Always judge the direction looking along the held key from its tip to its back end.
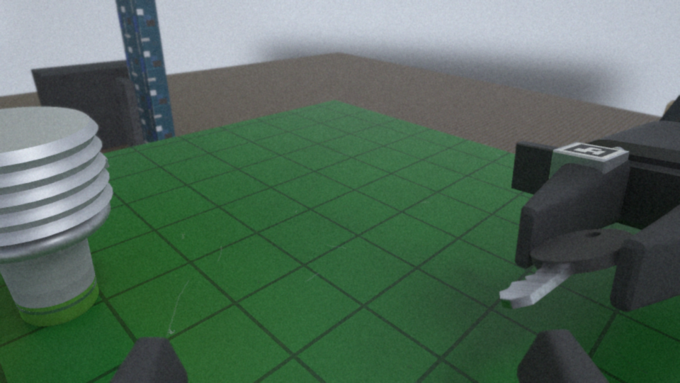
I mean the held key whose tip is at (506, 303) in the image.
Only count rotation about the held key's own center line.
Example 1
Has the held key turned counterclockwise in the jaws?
yes

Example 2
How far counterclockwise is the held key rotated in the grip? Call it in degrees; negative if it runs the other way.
23
